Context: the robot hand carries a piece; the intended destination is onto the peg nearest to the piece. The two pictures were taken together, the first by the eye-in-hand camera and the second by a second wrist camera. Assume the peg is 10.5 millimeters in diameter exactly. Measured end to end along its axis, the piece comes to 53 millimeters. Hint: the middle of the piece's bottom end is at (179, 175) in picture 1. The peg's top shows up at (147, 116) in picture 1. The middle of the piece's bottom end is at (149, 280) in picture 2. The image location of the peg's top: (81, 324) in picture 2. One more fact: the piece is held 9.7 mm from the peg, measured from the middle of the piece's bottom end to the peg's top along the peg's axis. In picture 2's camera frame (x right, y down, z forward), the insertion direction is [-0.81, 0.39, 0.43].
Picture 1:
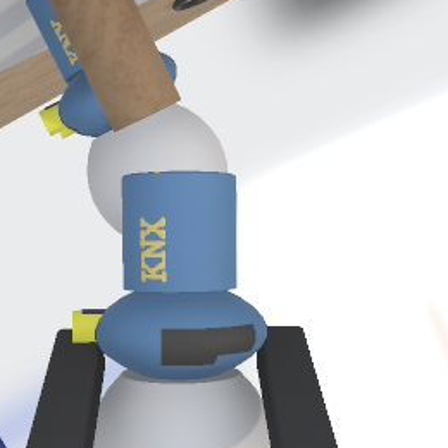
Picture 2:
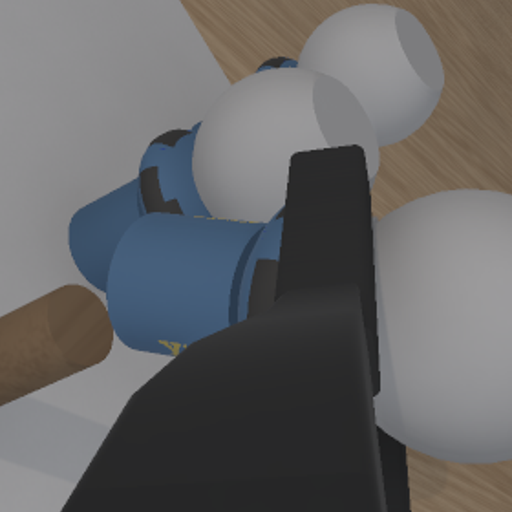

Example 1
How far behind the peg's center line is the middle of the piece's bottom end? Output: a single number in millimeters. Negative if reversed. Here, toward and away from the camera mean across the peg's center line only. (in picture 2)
+3.2

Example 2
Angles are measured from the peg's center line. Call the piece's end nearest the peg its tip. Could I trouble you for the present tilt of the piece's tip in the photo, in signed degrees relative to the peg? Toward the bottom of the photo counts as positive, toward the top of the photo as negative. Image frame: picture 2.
-27°

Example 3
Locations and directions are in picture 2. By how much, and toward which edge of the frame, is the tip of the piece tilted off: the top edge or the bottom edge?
27° toward the top edge

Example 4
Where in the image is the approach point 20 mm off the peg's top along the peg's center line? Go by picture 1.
(208, 242)

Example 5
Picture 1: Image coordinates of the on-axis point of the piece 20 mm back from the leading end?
(180, 311)

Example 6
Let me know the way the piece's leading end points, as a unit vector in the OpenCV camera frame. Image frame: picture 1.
[-0.01, -1.00, -0.04]

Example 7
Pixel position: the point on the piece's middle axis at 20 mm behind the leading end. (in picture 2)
(294, 300)

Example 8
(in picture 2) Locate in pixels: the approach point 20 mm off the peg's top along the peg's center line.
(202, 267)

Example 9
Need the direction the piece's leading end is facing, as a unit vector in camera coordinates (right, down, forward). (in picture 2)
[-0.91, -0.07, 0.41]

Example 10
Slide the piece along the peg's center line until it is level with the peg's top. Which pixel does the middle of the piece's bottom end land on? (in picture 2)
(93, 307)

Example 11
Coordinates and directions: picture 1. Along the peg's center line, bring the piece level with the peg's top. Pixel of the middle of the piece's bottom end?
(149, 115)
